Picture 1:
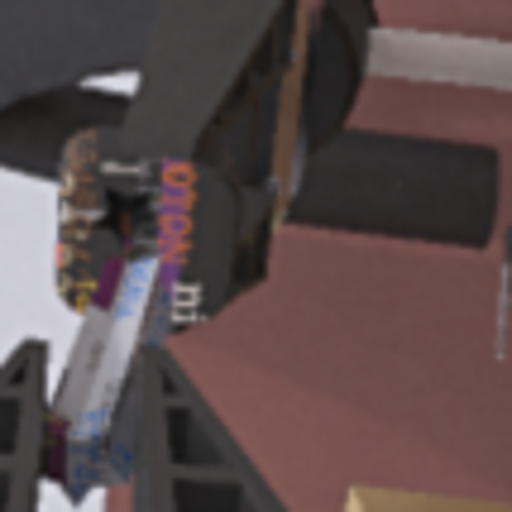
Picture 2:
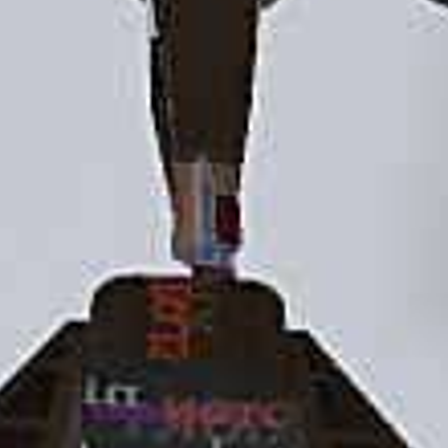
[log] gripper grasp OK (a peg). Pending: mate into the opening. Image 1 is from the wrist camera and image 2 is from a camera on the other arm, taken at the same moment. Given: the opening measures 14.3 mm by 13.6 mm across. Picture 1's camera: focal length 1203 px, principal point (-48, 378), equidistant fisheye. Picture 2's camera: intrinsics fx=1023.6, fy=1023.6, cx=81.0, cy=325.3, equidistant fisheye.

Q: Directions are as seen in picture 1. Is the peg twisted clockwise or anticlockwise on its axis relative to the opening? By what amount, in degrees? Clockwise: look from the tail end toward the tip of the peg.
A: anticlockwise, 5°

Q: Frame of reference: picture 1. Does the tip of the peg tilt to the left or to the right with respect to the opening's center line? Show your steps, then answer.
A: Tip at (134, 286)
50 mm back along its center line: (77, 459)
If it were straight, that would be at (140, 464)
The difference has a component of 63.2 px to the left
At about 7.69 px/mm, that's 63.2 / 7.69 = 8.2 mm
Its tail end leans asin(8.2 / 50) = 9° that way, so its tip points to the right
Answer: right

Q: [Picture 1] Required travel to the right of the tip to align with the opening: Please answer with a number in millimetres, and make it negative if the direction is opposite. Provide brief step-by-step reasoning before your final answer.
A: Tip at (134, 286), opening at (127, 217)
Gap along the axis ≈ 23.9 mm
Pushed straight in, it lands at (131, 225)
Its miss has a component of 3.6 px to the right
Scale that way ≈ 5.48 px/mm
Offset = 3.6 / 5.48 = 0.7 mm
Answer: -0.7
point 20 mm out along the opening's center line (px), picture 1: (129, 266)
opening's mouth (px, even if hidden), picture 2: (217, 358)
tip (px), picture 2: (209, 260)
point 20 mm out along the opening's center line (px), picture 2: (217, 278)
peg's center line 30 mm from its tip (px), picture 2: (206, 183)
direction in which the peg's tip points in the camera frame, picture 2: [-0.09, 0.61, -0.79]
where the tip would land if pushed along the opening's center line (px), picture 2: (208, 355)
